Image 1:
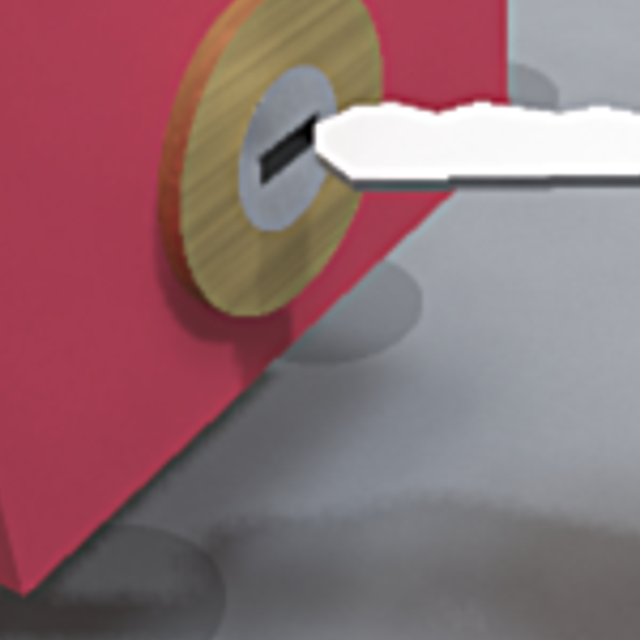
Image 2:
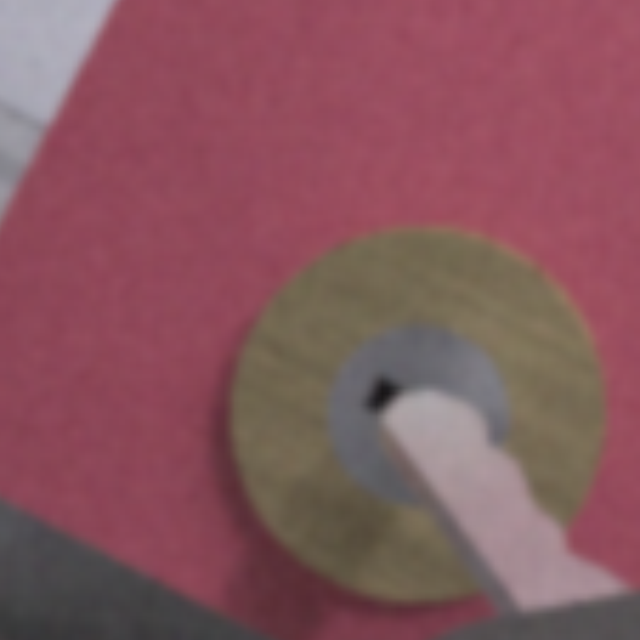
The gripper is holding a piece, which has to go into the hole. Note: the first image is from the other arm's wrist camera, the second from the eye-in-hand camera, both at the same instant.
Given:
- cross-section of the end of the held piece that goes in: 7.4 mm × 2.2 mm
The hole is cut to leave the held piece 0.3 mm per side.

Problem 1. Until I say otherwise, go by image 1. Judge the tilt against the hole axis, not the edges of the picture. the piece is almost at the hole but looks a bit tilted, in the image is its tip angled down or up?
its tip is angled down.

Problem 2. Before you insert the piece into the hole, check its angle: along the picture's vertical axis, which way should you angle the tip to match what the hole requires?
Up

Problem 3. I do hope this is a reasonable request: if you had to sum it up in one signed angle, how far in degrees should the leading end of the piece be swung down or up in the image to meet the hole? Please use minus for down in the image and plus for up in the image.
+18°

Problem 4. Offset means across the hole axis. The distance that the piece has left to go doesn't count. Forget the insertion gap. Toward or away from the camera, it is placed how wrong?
Too much toward the camera

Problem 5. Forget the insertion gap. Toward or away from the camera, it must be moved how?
Away from the camera

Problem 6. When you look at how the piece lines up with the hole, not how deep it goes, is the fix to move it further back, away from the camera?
Yes

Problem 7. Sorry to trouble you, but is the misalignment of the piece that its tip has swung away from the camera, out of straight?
No

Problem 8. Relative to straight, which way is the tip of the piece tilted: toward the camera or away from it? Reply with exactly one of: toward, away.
toward

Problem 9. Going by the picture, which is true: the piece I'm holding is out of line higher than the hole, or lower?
higher
